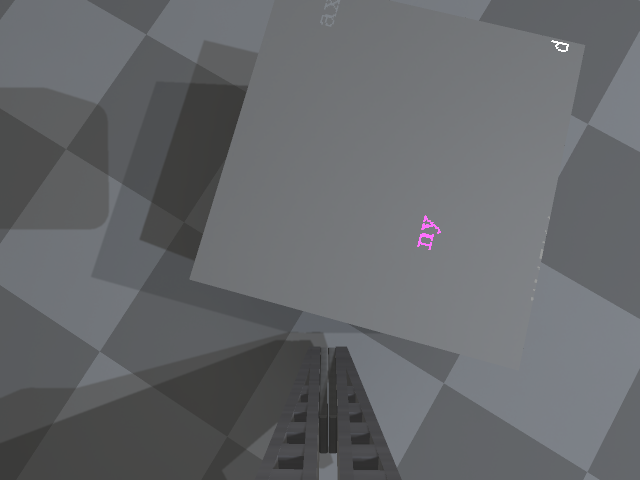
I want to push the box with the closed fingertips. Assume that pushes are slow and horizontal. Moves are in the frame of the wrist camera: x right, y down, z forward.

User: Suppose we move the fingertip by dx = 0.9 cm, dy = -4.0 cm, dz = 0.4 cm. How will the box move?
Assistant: It slides along with almost no turn.

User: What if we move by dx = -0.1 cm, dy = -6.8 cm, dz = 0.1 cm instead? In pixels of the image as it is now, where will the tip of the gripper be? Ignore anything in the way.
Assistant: (324, 166)
